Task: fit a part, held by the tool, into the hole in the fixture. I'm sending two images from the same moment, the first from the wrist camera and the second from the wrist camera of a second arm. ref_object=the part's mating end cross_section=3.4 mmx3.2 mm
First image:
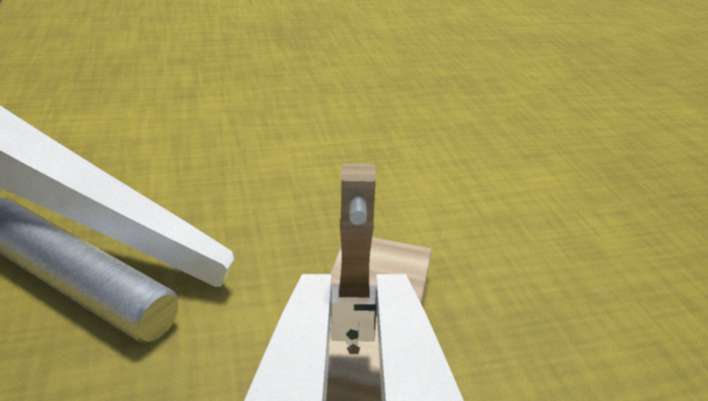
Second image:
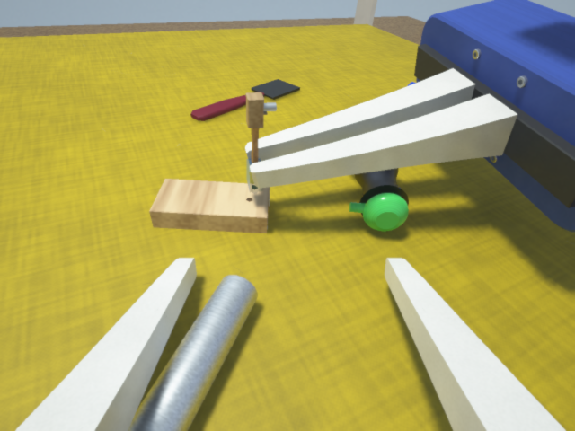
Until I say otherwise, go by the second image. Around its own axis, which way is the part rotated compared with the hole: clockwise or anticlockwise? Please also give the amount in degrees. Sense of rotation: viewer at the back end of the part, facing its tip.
Anticlockwise, 13°

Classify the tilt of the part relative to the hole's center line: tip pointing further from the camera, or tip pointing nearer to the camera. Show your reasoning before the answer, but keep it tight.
If it were straight, the part would be seen about 53° from end-on
It's seen about 51° from end-on
Its back end leans 53 - 51 = 2° nearer to the camera, so its tip points further from the camera
Final answer: Further

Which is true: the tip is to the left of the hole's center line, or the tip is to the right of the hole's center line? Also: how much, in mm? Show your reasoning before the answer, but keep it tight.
Tip at (254, 192), hole at (249, 199)
Gap along the axis ≈ 5.3 mm
Pushed straight in, it lands at (254, 199)
Its miss has a component of 4.9 px to the right
Scale that way ≈ 1.84 px/mm
Offset = 4.9 / 1.84 = 2.7 mm
Final answer: Right, 2.7 mm
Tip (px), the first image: (352, 343)
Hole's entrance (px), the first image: (353, 349)
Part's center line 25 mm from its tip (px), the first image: (355, 271)
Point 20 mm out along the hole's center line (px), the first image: (357, 295)
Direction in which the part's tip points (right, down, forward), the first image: [-0.03, 0.82, 0.57]
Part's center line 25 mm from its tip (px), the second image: (254, 151)
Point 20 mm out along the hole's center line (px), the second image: (249, 168)
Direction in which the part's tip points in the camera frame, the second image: [-0.07, 0.74, 0.67]
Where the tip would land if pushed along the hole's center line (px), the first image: (351, 356)
